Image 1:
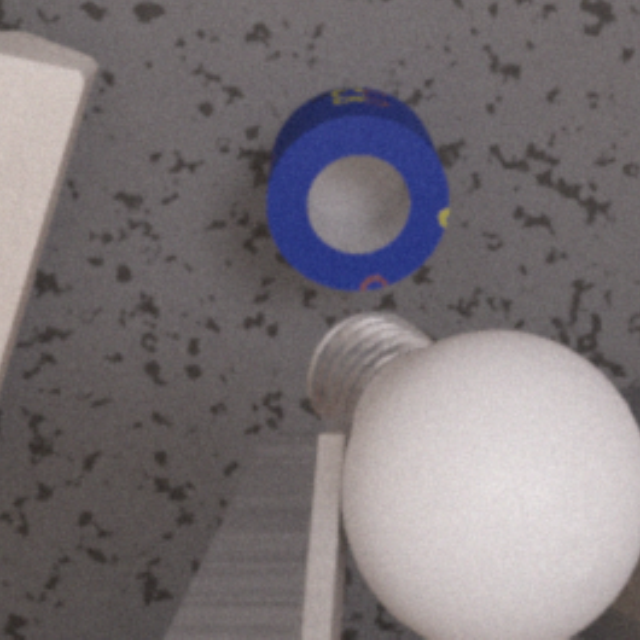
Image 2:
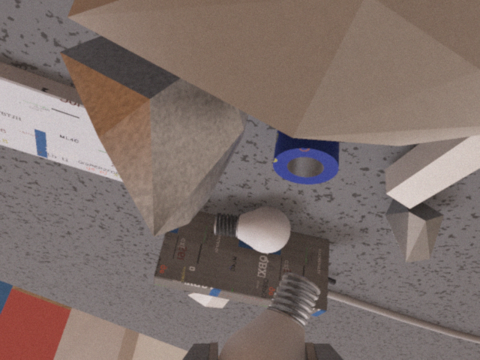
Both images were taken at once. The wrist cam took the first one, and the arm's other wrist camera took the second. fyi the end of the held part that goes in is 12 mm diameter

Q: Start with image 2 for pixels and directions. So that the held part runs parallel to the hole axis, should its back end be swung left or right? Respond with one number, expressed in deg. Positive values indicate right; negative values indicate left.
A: 20
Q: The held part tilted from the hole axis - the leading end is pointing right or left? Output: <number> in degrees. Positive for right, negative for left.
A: 20
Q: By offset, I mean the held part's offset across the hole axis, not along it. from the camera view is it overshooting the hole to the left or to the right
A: to the right
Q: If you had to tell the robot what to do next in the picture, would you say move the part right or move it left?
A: I'd say move it left.
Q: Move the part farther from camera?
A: Yes
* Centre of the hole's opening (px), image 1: (359, 204)
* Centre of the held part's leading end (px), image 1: (363, 369)
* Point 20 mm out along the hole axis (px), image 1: (367, 258)
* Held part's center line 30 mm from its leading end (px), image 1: (520, 508)
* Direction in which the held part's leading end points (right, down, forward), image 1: [-0.47, -0.13, 0.87]
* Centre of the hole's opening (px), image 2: (305, 167)
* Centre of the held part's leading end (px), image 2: (302, 282)
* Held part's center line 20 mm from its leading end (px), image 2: (272, 348)
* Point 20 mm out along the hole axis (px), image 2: (301, 219)
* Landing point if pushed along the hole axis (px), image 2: (310, 162)
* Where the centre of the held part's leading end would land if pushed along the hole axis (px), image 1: (347, 230)
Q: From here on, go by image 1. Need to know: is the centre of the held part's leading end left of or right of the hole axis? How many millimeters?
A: Left, 1.8 mm
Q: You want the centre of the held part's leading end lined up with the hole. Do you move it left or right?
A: Right
